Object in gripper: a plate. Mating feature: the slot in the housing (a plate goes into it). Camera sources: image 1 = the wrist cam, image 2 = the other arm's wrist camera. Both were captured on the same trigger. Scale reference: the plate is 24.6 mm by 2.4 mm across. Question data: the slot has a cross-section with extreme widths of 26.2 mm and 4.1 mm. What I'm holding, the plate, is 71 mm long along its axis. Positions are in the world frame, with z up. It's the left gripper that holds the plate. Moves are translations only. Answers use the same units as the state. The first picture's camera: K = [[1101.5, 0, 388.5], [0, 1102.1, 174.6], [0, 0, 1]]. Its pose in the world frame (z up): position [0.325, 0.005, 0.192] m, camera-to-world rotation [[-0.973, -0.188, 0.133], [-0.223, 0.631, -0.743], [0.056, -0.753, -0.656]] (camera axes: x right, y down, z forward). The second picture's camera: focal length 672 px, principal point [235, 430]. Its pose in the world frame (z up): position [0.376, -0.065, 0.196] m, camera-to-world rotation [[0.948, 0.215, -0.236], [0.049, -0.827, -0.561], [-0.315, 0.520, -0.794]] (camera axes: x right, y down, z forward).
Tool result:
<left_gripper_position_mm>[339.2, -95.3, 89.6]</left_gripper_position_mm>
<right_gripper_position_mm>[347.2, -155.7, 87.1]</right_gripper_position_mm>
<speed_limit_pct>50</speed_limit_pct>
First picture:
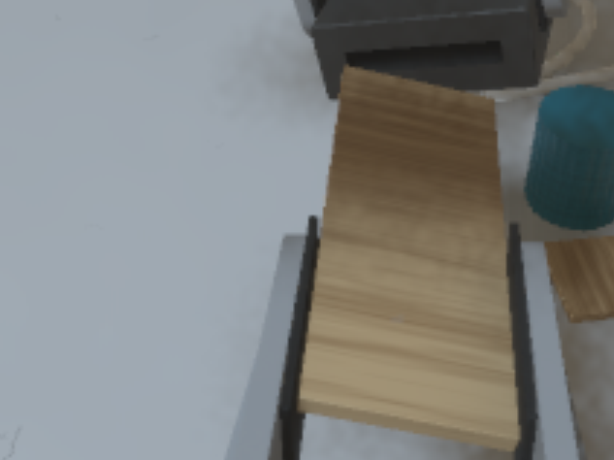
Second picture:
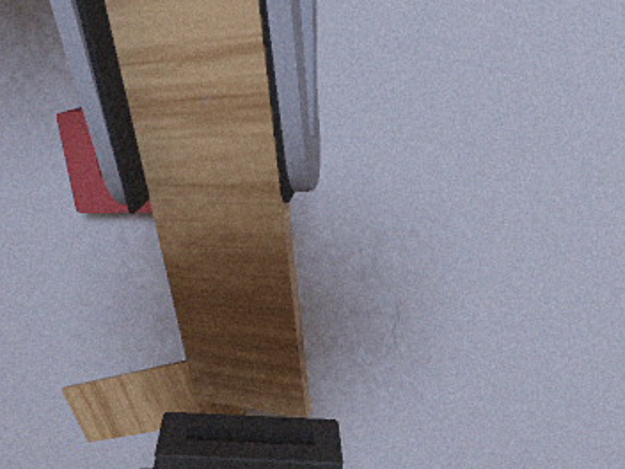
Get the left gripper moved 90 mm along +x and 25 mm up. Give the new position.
[429.2, -95.3, 114.6]
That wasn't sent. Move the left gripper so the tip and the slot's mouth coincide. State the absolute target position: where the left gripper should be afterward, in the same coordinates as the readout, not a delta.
[339.8, -101.3, 91.3]
